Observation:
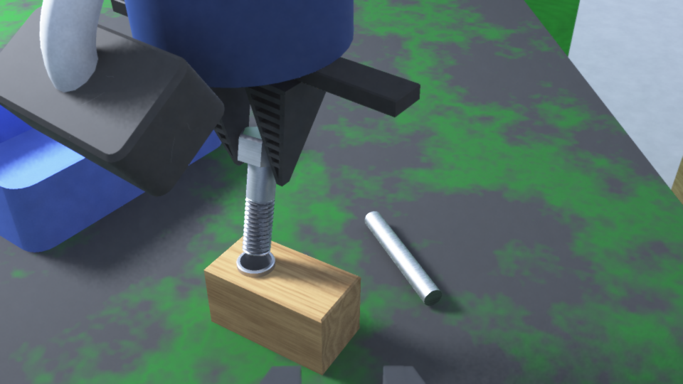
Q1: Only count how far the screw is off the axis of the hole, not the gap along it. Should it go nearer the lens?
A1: Yes
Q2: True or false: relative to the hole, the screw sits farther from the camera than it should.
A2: True
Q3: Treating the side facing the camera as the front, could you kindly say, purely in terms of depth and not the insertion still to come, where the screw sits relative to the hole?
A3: Behind it
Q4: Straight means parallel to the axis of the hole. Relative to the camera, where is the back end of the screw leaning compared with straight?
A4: Away from the camera
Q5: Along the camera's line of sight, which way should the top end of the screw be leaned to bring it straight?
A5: Toward the camera
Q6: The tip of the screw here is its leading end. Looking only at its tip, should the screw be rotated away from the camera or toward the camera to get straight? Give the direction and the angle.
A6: Away from the camera, 13°
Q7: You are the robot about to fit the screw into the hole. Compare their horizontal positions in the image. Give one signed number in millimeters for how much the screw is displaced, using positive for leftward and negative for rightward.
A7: -1 mm
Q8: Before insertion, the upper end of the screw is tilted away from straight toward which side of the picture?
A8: Right
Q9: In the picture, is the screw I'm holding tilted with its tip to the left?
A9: Yes
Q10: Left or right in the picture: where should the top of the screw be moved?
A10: Left
